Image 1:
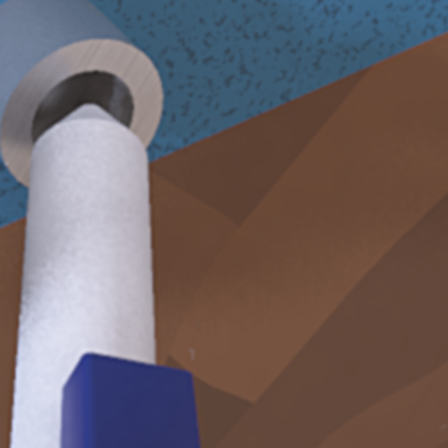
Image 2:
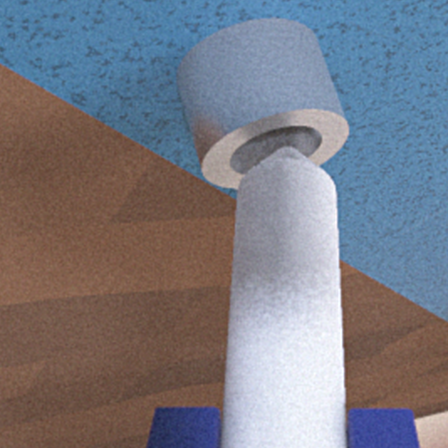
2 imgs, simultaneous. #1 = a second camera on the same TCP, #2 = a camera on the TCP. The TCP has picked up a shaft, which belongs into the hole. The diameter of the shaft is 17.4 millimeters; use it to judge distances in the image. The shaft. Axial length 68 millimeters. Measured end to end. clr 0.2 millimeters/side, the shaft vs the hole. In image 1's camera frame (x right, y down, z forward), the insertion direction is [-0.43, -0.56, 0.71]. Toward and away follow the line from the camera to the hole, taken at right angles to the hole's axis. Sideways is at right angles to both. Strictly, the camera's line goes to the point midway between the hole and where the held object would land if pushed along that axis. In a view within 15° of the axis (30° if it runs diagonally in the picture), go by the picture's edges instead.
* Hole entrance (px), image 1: (83, 120)
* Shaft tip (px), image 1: (90, 114)
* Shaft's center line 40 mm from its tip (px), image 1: (86, 322)
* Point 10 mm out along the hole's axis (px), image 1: (110, 153)
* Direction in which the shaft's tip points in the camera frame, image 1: [0.00, -0.75, 0.66]
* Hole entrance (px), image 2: (276, 151)
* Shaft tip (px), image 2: (287, 154)
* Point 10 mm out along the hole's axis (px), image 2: (291, 199)
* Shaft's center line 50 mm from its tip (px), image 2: (284, 388)
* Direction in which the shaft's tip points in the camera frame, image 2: [0.00, -0.75, 0.66]
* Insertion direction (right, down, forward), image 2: [-0.29, -0.90, 0.33]
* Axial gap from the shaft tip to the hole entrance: 1 mm
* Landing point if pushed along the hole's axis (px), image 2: (285, 149)
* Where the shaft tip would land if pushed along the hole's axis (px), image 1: (87, 110)

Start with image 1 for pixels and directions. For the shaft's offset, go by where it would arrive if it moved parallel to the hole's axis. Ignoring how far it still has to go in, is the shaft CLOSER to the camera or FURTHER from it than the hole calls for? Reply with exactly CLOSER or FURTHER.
CLOSER

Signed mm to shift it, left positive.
1 mm
